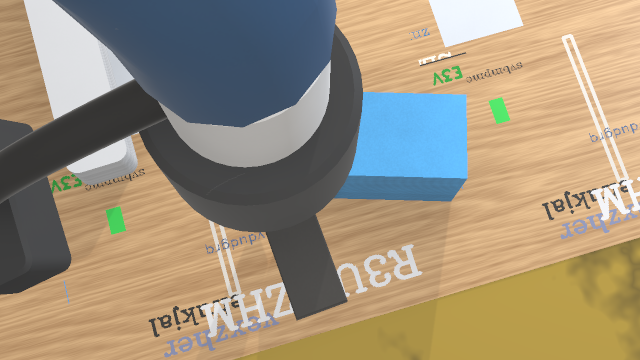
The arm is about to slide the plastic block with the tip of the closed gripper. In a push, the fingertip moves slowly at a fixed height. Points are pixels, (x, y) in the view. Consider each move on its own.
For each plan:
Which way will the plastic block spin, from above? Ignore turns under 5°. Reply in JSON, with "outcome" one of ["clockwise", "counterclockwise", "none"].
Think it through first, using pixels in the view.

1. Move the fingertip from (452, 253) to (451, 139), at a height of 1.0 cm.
Center of mass: (386, 148)
Looking along the push, its line passes 3.2 cm right of the center of mass.
Pushing on the right turns it counterclockwise.
Answer: {"outcome": "counterclockwise"}

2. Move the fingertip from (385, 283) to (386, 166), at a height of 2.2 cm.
Center of mass: (386, 148)
The line of the push goes through the center of mass.
That leaves almost no lever to turn it.
Answer: {"outcome": "none"}

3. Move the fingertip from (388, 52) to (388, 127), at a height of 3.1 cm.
Center of mass: (386, 148)
The line of the push goes through the center of mass.
That leaves almost no lever to turn it.
Answer: {"outcome": "none"}
